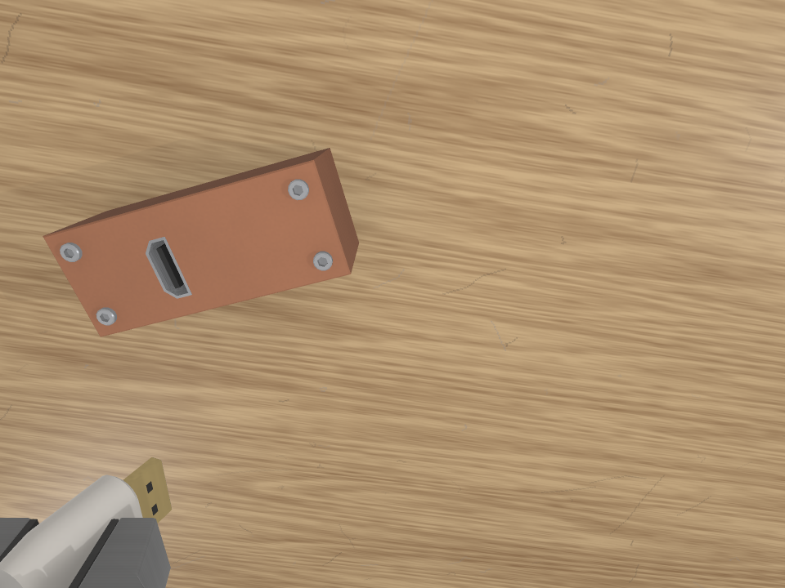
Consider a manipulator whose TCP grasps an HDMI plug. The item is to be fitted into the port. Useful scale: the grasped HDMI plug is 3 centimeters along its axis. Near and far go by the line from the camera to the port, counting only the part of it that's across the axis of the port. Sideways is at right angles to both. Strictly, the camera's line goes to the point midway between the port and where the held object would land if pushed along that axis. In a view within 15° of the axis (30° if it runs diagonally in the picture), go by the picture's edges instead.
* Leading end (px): [159, 482]
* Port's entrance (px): [166, 269]
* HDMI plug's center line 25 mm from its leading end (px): [49, 578]
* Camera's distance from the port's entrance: 13.3 cm
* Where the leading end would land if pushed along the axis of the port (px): [211, 397]
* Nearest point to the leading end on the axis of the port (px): [91, 326]
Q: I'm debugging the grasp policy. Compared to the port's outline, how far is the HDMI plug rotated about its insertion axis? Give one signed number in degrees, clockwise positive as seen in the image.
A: 15°
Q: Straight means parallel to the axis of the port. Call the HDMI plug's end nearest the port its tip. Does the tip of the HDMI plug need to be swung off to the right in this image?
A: No.
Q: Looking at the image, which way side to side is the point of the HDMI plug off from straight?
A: Right
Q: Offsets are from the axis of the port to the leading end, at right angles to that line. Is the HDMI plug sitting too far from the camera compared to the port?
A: Yes
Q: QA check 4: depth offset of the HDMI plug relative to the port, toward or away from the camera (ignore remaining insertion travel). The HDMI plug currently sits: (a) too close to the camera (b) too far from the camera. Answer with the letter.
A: b
